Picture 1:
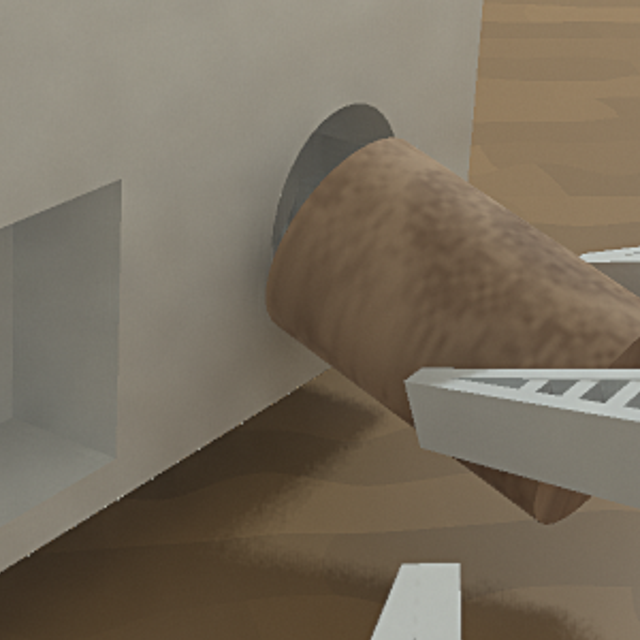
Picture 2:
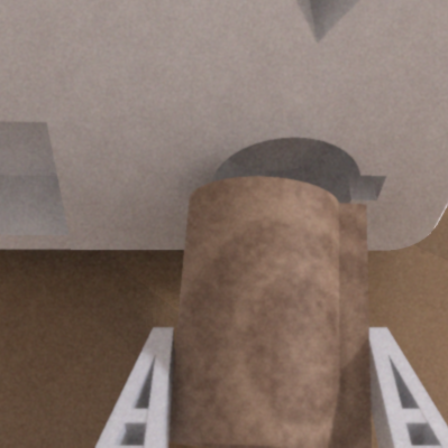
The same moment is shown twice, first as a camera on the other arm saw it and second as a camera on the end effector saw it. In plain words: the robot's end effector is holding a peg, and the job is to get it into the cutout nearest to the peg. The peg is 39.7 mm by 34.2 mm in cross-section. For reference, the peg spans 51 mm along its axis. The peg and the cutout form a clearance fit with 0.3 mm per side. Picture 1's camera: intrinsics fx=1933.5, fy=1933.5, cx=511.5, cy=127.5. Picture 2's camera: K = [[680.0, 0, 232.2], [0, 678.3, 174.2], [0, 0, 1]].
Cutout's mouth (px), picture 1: (338,211)
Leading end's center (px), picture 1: (344,234)
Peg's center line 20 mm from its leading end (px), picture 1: (443,305)
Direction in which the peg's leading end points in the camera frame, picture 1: [-0.77, -0.50, 0.40]
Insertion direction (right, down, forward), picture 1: [-0.87, -0.23, 0.44]
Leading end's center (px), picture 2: (263,206)
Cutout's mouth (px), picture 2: (285,187)
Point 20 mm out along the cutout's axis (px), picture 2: (294,261)
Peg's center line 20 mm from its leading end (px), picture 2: (259,292)
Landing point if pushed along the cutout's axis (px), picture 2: (262,188)
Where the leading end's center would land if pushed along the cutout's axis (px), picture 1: (317,226)

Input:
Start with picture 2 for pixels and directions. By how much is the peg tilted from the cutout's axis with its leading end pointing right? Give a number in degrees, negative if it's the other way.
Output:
+7

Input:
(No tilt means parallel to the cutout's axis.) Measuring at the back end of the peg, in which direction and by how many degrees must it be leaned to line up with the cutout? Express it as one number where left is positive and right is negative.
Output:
-7°

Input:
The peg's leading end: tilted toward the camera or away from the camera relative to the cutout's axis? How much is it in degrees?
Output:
15 degrees toward

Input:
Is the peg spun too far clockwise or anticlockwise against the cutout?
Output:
anticlockwise

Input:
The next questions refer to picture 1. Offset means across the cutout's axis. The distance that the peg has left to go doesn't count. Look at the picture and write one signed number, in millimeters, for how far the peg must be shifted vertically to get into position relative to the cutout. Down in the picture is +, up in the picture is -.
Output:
-3.0 mm

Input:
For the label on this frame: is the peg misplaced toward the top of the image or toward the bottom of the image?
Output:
Bottom
